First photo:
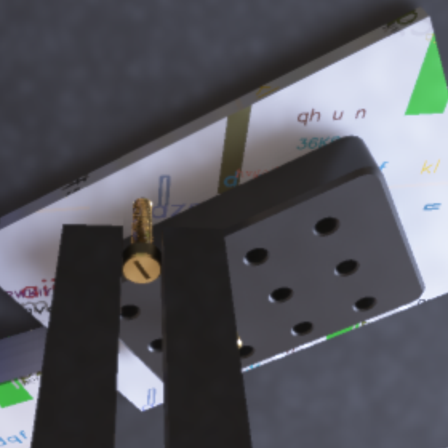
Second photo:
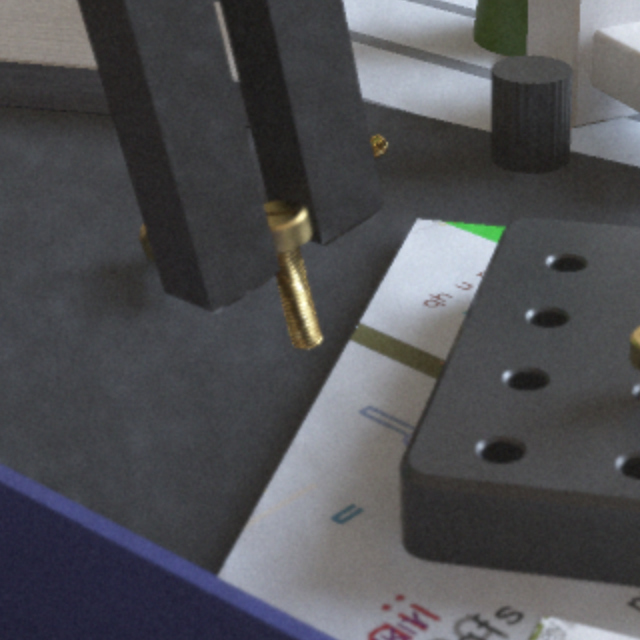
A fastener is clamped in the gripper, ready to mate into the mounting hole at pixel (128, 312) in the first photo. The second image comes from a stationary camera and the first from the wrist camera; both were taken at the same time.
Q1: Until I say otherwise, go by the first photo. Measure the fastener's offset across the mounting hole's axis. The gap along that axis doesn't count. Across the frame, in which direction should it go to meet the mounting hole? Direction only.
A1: left

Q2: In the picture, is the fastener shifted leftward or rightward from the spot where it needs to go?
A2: It's shifted rightward.

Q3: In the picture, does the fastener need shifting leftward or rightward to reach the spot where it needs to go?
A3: It needs shifting leftward.

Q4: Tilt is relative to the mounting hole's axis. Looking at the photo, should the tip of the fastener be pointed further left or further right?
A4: It should be pointed further left.

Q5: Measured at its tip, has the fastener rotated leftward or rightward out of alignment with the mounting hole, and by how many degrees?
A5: Rightward, 7°

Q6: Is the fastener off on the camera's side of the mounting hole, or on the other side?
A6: the camera's side

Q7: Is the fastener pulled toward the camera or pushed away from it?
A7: pulled

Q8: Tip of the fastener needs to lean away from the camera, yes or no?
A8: No

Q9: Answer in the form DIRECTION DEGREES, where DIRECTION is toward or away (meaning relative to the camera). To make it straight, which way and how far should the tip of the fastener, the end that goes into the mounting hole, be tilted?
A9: toward 5
